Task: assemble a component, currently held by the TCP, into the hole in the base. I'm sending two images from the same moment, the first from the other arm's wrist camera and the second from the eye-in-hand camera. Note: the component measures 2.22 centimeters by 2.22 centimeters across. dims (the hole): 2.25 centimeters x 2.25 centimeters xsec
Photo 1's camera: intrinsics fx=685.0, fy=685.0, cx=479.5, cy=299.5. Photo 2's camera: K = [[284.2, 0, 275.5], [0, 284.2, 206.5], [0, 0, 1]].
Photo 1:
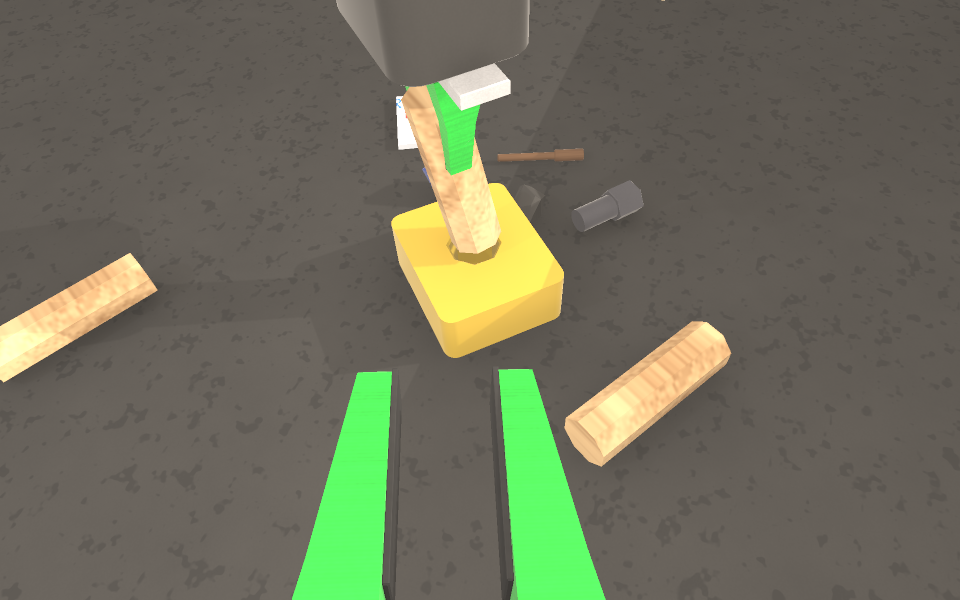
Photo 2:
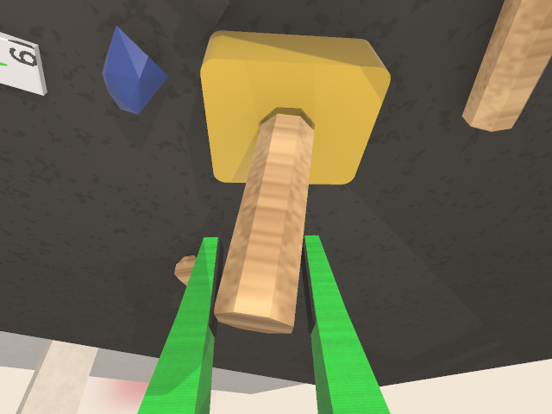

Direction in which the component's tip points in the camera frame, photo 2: [0.14, -0.83, 0.55]
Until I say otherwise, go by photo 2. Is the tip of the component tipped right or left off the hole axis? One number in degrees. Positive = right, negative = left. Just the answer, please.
12
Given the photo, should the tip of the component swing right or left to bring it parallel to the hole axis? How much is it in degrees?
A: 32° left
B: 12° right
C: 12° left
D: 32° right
C
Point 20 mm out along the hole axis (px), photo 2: [289, 162]
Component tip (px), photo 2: [287, 136]
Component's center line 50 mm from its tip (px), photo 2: [268, 239]
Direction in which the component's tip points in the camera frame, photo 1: [0.23, 0.67, 0.70]
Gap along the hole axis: 4 mm
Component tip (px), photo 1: [476, 236]
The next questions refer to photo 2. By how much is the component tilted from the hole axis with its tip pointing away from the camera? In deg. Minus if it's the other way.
-6
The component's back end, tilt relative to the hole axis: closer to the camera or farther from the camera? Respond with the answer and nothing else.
Farther
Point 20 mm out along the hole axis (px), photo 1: [472, 214]
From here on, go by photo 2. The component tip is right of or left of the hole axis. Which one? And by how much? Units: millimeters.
0 mm
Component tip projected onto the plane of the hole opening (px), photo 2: [286, 130]
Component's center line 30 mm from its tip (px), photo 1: [460, 186]
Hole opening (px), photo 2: [285, 133]
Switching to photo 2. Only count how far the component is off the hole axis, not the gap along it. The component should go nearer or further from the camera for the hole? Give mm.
Further, 1 mm.
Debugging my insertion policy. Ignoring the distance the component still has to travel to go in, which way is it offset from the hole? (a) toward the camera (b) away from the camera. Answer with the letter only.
a
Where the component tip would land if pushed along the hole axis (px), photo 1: [476, 242]
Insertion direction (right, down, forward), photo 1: [0.04, 0.61, 0.79]
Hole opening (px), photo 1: [473, 243]
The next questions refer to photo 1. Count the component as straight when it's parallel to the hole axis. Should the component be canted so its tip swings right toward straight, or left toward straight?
Left
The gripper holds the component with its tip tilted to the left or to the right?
The tip is tilted to the right.
